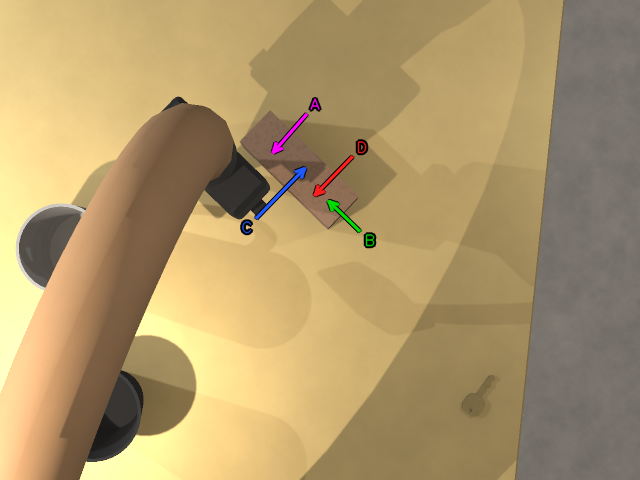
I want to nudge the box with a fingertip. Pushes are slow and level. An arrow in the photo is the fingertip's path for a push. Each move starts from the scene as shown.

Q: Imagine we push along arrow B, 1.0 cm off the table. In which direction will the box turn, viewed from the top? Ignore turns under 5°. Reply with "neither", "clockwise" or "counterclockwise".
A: neither

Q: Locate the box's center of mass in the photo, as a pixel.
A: (299, 171)

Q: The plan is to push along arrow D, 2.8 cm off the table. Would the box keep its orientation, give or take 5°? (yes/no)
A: no
